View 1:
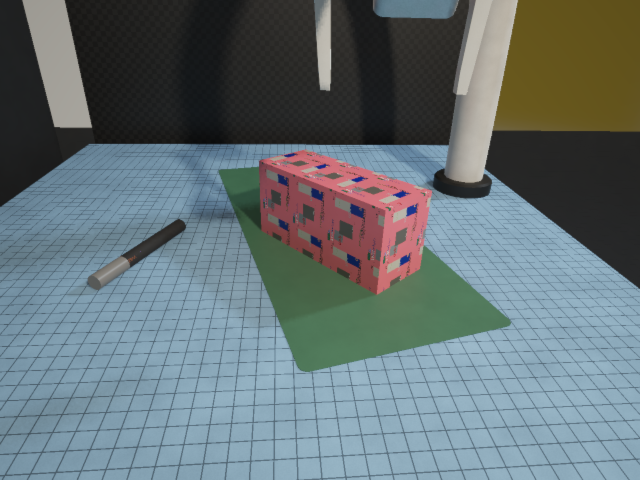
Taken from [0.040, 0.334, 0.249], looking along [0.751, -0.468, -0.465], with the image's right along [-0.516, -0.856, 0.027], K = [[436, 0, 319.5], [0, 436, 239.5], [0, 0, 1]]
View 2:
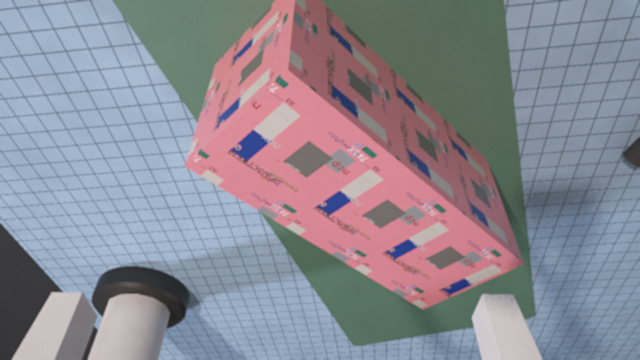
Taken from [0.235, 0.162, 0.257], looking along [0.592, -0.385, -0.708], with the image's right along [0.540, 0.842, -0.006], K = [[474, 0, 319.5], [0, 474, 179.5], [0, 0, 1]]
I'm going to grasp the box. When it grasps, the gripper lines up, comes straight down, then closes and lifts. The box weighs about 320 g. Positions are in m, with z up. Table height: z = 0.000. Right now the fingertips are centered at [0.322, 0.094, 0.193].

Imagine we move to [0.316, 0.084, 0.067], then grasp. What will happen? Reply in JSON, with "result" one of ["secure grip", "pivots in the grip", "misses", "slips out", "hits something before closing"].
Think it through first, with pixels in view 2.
Open fingertips: [161, 54] and [385, 54]
Their height above the table: 0.067 m
Way in: clear.
The fingers overlap it by 0.025 m from their tips.
They meet a corner or a slope.
That's too steep for friction to hold.
Answer: {"result": "slips out"}
